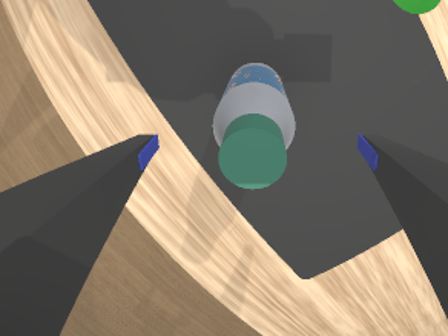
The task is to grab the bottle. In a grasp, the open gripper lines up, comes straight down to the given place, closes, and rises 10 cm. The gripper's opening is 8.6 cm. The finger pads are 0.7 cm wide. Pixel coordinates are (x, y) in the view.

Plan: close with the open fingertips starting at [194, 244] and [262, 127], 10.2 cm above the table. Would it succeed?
No
